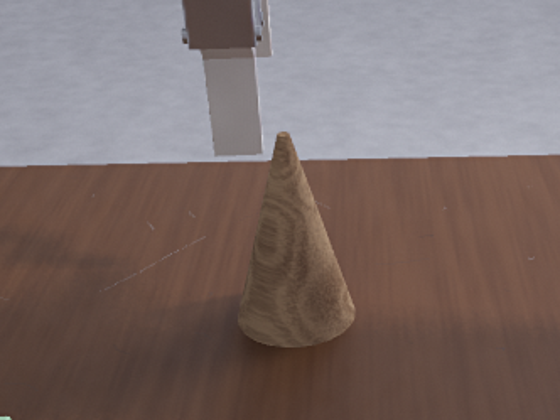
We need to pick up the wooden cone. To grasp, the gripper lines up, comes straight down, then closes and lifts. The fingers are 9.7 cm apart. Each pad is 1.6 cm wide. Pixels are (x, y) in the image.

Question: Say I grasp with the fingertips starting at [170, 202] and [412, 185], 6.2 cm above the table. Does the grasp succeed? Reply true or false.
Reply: true
